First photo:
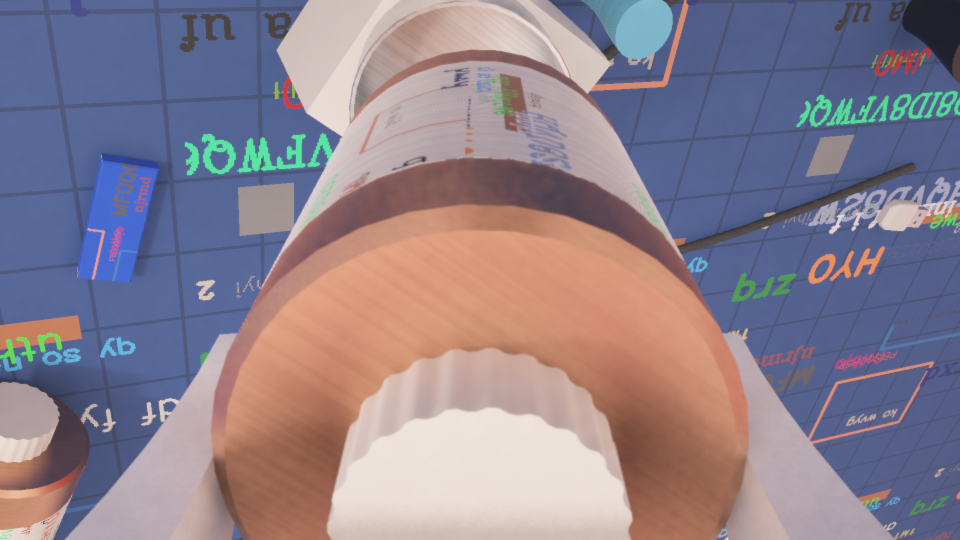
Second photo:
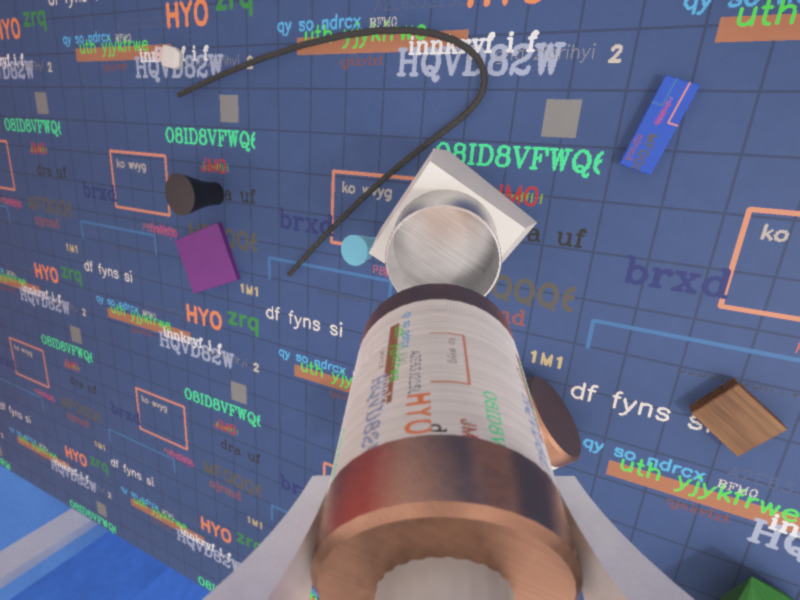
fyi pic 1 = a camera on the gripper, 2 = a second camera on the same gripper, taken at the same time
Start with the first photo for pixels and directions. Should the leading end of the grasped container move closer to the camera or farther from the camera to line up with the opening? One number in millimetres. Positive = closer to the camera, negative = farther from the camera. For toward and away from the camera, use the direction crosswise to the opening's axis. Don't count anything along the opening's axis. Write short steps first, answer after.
The first photo: leading end at (480, 196), opening at (463, 117)
The second photo: leading end at (436, 346), opening at (442, 262)
Let g be the gap along the axis, d the offset away from the first photo's camera, and s the offset to the right in the first photo
s ≈ 0.7 mm
In the first photo it looks 16.8 mm out along the axis: 0.28 g + 0.96 d = 16.8
In the second photo it looks 35.0 mm out along the axis: 0.39 g - 0.89 d + 0.23 s = 35.0
Solving: g = 77.6 mm, d = -5.1 mm
Final answer: -5.1

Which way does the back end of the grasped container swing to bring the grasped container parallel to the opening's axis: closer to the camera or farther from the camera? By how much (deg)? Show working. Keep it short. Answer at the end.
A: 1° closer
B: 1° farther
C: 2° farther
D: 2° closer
If it were straight, the grasped container would be seen about 21° from end-on
It's seen about 19° from end-on
Its back end leans 21 - 19 = 2° closer to the camera, so its leading end points farther from the camera
Final answer: C
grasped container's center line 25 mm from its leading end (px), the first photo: (480, 240)
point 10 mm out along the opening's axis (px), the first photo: (465, 127)
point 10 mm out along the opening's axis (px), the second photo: (441, 269)
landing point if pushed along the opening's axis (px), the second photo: (442, 270)
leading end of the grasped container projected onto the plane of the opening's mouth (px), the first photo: (463, 100)

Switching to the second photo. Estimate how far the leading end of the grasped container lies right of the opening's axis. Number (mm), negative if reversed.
0.5
